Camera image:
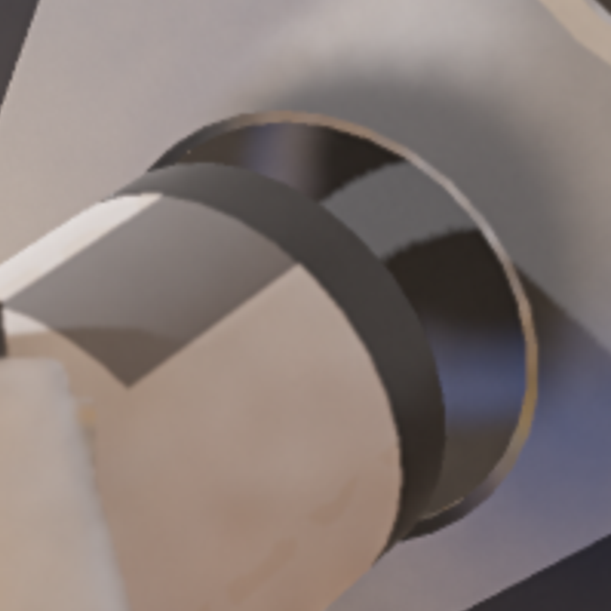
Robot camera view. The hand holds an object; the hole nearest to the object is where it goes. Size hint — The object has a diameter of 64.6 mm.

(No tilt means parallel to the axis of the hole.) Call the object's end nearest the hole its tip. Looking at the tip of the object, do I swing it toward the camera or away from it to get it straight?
Away

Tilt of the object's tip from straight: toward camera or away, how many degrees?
Toward, 2°

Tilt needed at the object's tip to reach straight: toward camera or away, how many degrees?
Away, 2°

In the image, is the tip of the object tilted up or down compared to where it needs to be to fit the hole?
down

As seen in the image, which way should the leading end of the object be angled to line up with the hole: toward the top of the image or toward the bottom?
top

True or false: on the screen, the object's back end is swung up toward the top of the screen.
True

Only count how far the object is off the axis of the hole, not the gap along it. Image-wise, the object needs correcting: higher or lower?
Lower

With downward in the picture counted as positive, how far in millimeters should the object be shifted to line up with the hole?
+1.8 mm
